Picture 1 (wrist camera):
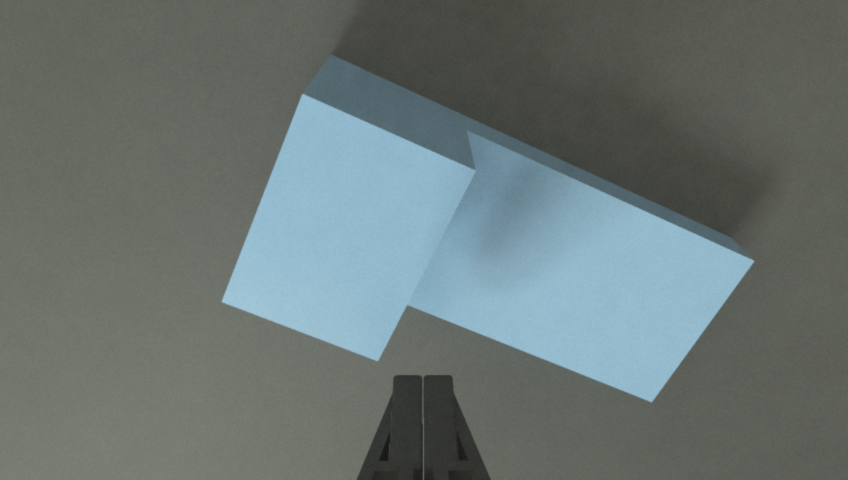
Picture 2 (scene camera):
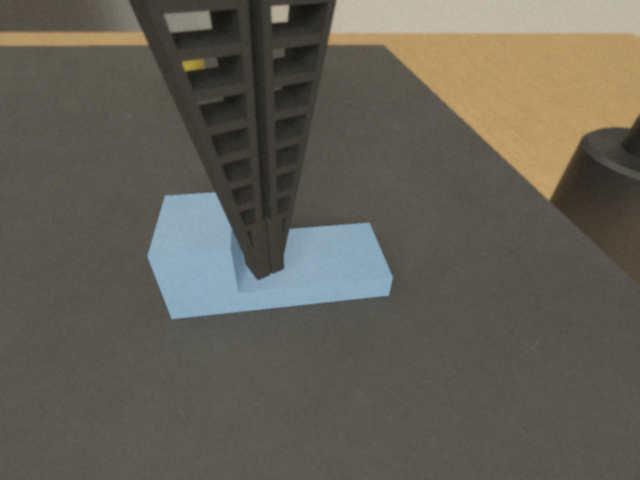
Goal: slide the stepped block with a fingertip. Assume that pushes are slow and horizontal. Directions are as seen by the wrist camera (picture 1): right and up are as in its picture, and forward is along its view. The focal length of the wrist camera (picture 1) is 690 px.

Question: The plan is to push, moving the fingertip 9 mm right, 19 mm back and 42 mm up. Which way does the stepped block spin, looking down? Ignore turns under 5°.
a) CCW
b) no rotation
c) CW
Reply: b

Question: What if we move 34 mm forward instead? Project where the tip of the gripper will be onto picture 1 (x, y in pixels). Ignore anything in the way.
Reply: [423, 365]

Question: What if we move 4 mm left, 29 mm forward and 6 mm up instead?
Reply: [408, 344]
